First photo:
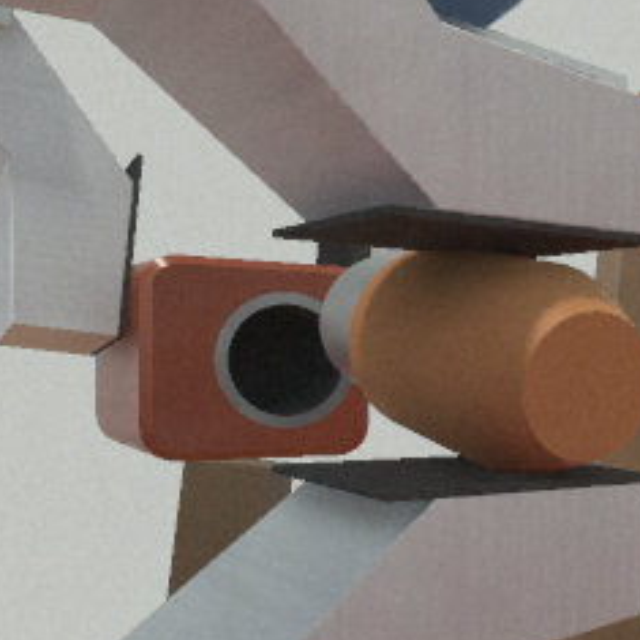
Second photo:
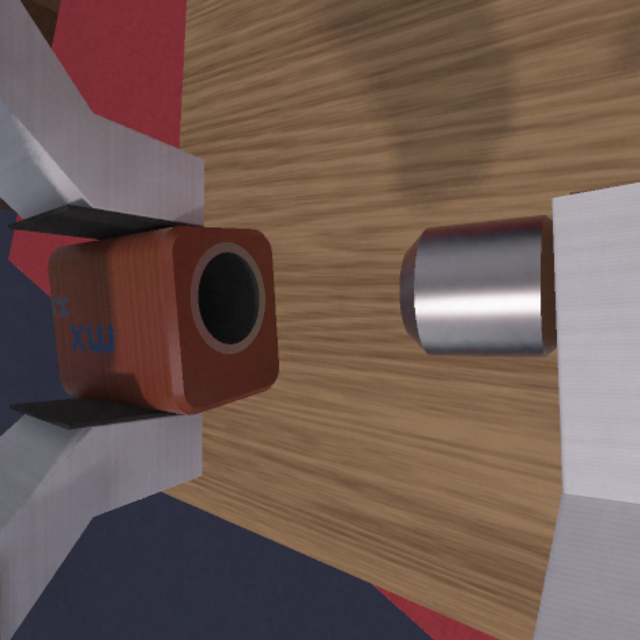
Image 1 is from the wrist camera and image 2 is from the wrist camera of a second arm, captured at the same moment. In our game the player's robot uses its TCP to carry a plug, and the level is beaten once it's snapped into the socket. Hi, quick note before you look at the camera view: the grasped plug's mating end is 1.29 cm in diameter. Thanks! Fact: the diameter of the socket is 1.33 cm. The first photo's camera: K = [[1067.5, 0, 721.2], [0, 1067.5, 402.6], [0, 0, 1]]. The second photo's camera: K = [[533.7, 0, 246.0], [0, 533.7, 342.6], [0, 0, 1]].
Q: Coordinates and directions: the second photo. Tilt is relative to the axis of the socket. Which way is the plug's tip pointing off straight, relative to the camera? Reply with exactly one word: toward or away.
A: toward

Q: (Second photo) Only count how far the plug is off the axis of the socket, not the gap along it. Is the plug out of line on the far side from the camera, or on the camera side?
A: On the camera side, 4.2 mm.

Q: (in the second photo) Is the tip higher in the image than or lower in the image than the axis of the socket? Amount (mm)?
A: lower, 0.2 mm
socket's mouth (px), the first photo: (287, 360)
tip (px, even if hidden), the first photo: (381, 321)
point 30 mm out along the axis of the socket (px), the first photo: (384, 364)
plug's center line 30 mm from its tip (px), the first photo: (531, 368)
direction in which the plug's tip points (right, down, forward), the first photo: [-0.62, -0.18, 0.76]
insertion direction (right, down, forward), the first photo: [-0.63, -0.04, 0.78]
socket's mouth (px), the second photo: (230, 298)
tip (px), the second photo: (412, 293)
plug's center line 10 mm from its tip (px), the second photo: (520, 288)
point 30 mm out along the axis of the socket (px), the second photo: (437, 290)
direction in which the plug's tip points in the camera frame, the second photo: [-0.84, 0.00, 0.54]
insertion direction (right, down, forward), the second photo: [-0.76, -0.02, 0.65]
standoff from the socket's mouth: 29.0 mm
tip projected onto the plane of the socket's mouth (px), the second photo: (210, 300)
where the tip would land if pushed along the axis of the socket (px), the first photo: (287, 325)

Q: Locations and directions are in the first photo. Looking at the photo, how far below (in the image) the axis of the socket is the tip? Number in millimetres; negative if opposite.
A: -4.2

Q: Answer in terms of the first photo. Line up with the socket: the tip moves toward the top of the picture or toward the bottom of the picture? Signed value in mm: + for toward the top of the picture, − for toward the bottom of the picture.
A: -4.2
